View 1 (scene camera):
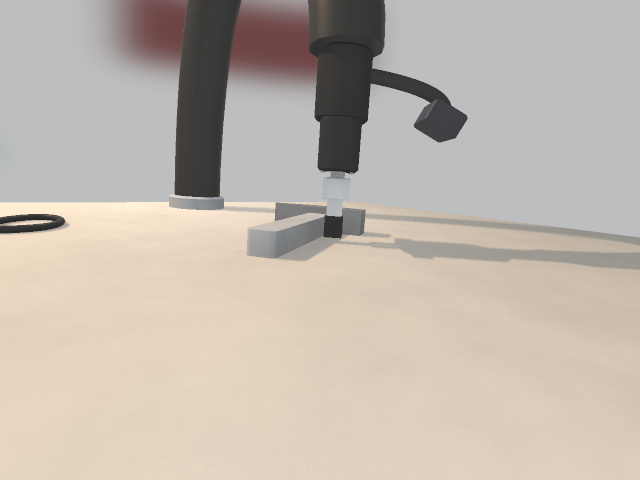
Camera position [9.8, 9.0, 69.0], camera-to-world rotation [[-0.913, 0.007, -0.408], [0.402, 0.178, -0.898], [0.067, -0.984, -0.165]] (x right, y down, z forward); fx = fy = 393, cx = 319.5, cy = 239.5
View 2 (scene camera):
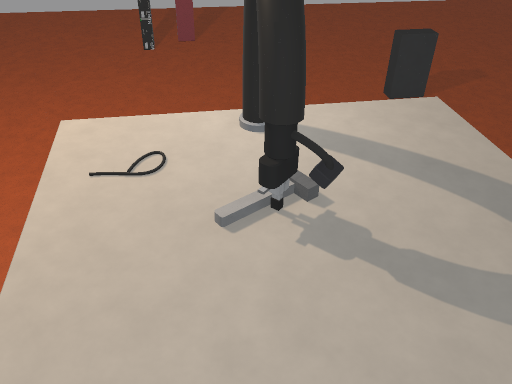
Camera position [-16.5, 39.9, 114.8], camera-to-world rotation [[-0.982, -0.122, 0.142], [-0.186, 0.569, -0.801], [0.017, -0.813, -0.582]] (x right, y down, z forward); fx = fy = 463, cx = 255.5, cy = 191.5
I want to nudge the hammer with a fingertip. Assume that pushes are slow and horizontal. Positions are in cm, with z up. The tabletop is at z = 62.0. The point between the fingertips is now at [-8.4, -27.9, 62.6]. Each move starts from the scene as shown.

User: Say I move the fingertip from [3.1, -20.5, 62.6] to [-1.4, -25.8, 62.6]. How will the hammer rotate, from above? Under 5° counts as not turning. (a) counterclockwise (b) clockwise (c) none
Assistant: c

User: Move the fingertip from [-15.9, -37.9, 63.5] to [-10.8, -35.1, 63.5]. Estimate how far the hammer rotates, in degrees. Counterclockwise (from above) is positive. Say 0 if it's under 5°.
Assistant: 0

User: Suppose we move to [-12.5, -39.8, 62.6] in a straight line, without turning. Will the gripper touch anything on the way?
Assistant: Yes.

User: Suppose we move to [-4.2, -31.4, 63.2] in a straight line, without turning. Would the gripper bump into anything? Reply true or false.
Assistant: true

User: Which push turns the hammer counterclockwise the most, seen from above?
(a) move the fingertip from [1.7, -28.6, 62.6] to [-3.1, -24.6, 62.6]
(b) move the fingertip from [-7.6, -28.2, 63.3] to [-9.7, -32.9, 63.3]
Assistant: (a)

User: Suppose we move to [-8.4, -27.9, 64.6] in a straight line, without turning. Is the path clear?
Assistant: Yes

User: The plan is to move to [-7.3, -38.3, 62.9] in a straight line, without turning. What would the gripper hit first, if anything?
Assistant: The hammer

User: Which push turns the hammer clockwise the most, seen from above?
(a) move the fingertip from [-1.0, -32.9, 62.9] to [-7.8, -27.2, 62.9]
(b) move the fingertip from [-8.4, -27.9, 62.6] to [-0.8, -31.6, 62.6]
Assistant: (b)
